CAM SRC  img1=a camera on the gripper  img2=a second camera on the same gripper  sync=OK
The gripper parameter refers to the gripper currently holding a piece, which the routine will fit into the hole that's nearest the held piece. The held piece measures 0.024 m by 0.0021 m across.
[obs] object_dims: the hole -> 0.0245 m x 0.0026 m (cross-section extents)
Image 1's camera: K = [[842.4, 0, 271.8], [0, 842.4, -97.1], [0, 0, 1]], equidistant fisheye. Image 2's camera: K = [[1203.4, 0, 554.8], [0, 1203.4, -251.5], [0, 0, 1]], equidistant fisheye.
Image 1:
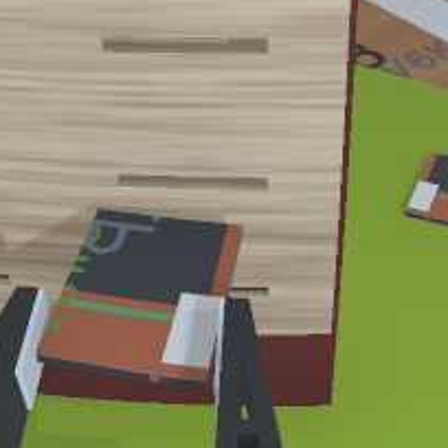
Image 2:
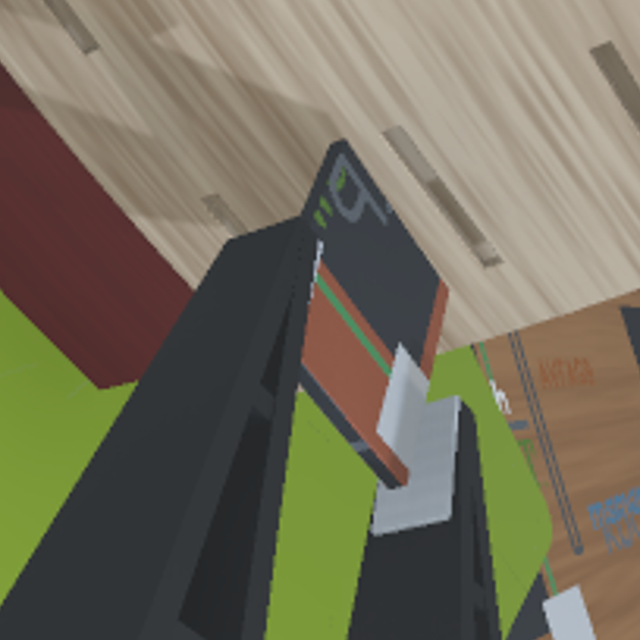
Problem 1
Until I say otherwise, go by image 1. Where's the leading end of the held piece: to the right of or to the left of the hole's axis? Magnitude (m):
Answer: left, 0.0028 m

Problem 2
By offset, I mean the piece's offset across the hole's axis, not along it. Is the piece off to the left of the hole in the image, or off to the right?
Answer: It's off to the left.
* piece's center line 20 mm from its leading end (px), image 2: (357, 331)

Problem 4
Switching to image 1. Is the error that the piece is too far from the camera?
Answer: Yes
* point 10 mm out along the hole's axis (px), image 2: (437, 259)
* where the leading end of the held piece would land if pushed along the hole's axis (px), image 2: (395, 193)
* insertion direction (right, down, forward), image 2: [0.00, -0.35, 0.93]

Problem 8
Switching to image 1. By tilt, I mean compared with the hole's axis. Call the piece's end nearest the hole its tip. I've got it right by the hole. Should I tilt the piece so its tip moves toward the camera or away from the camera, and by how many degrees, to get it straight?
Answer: Tip away from the camera, 2°

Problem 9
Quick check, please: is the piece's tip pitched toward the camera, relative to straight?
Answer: Yes
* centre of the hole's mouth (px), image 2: (443, 201)
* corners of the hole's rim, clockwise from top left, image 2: (380, 133), (400, 126), (503, 262), (484, 269)
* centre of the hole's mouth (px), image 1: (192, 183)
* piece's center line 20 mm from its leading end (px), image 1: (139, 310)
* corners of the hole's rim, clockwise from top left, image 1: (117, 175), (267, 178), (267, 190), (119, 187)
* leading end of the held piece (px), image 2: (391, 219)
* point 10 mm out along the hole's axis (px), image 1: (187, 224)
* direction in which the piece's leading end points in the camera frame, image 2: [0.06, -0.25, 0.97]
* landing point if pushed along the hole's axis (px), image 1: (172, 203)
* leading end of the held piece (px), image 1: (169, 221)

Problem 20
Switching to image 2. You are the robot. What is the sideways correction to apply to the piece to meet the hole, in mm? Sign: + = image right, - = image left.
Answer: +5.7 mm
